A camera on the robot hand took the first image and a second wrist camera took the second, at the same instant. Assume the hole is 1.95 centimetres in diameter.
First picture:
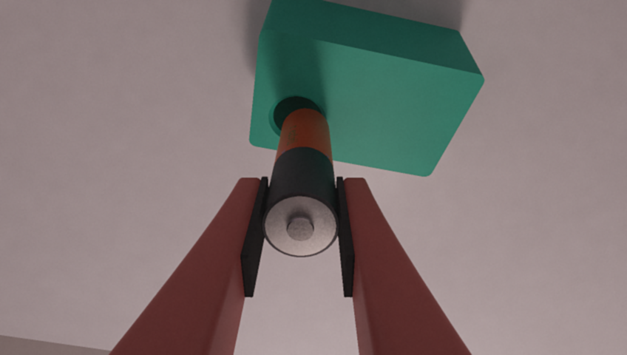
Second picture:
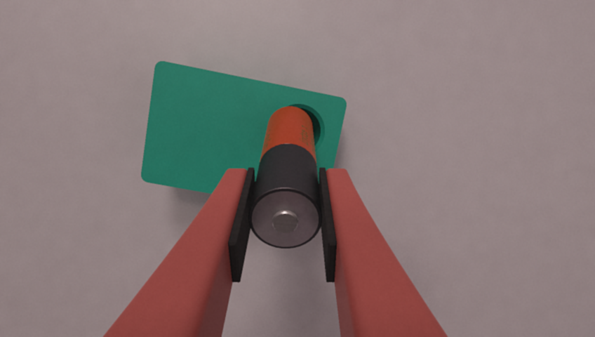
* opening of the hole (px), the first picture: (297,120)
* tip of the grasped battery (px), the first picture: (305,131)
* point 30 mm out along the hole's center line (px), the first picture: (290,172)
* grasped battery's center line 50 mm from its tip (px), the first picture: (302,195)
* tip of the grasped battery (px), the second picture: (290,127)
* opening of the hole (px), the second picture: (298,131)
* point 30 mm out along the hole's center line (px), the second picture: (302,136)
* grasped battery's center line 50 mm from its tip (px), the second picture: (286,189)
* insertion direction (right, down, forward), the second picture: [-0.05, -0.17, 0.98]
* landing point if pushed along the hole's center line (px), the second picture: (289,127)
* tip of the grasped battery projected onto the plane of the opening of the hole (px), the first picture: (306,123)
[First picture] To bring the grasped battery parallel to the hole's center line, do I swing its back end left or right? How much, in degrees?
left, 1°
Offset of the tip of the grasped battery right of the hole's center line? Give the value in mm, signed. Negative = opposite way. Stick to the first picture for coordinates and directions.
3.7
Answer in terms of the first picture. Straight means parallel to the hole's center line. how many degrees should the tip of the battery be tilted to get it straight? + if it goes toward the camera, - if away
+17°
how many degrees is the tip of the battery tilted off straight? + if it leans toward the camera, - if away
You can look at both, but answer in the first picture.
-17°
